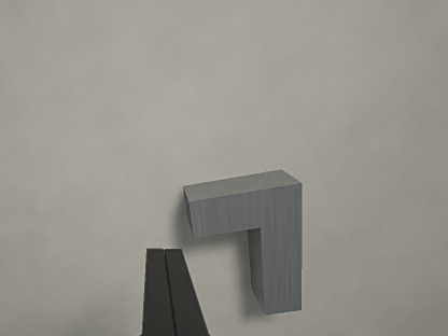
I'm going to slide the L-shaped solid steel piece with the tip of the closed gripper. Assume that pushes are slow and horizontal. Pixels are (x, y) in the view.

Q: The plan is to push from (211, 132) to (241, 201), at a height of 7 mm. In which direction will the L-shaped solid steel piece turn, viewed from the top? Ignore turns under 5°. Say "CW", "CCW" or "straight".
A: straight
